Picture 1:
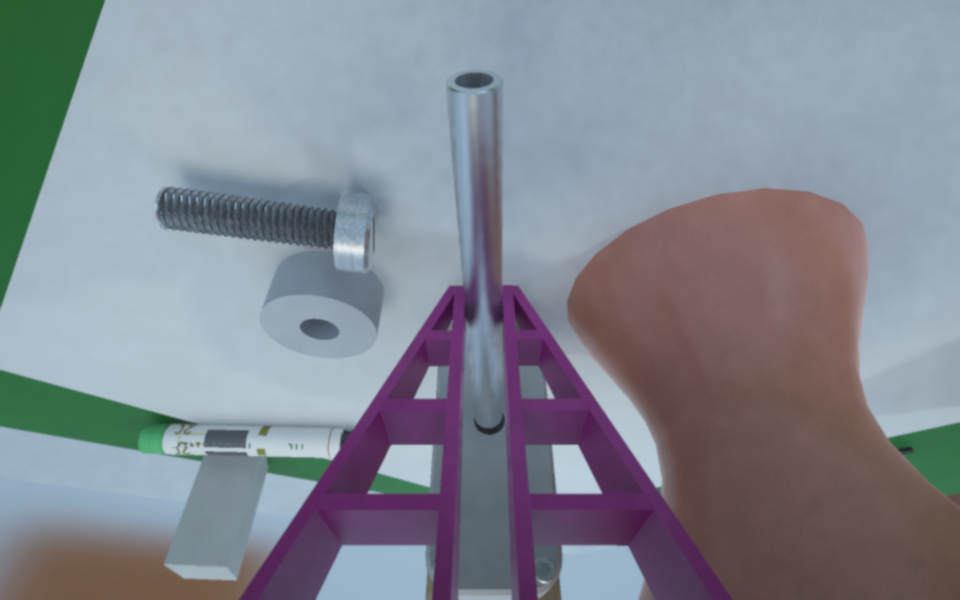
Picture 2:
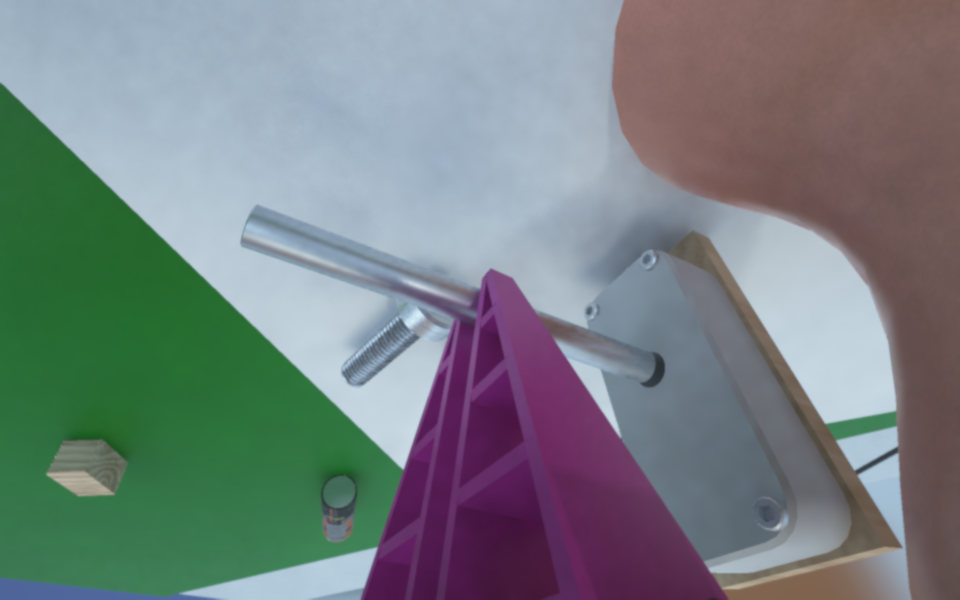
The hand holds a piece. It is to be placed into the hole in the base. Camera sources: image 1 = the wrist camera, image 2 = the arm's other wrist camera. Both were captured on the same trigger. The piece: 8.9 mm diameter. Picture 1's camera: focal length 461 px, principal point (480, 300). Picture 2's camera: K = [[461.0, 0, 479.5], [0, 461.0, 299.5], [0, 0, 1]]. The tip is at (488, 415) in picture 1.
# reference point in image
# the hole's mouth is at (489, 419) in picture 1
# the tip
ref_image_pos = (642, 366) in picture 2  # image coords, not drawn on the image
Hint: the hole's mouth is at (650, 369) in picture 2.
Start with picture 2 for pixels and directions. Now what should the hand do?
Swing the piece's back end 3° toward the bottom of the picture and 5° nearer to the camera, pivoting on its tip. Move the piece 0.7 mm nearer to the camera. Then slide it straight in.
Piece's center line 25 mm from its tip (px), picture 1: (486, 370)
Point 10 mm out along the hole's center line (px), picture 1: (489, 406)
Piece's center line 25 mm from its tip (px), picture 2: (570, 340)
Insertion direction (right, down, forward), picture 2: [0.86, 0.27, 0.44]
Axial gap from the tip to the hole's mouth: 2.2 mm
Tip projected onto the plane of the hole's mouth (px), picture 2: (648, 368)
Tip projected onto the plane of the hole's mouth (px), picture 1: (488, 417)
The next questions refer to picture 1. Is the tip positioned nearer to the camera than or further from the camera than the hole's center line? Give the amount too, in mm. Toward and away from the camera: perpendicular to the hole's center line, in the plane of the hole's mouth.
0.5 mm further
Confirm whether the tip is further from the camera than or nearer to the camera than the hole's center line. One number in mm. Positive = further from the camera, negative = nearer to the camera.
+0.5
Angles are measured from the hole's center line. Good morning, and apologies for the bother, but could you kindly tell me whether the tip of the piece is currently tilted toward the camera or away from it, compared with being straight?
Toward
